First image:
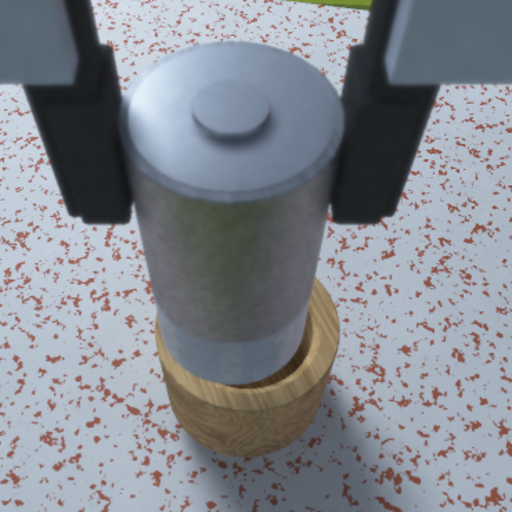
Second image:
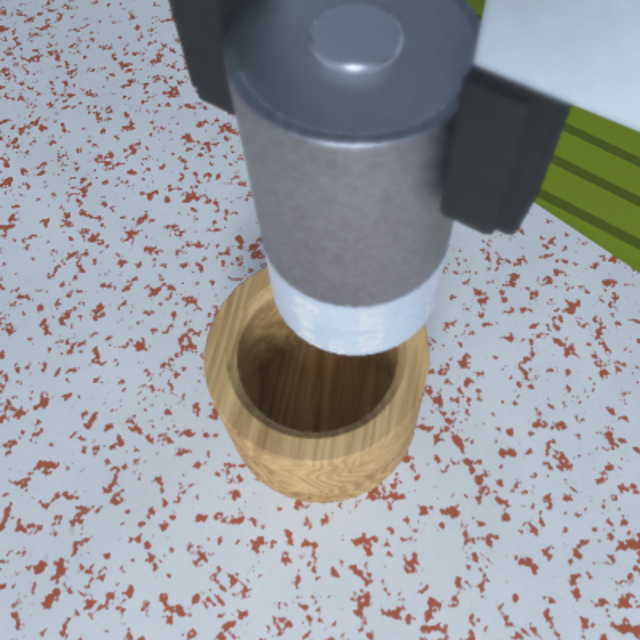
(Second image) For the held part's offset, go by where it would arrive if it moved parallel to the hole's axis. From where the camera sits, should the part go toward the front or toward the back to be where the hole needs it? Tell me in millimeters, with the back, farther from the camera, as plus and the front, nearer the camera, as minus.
-6 mm

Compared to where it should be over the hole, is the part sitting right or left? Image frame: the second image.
right

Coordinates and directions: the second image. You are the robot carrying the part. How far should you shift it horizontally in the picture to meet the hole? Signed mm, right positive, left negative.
-9 mm
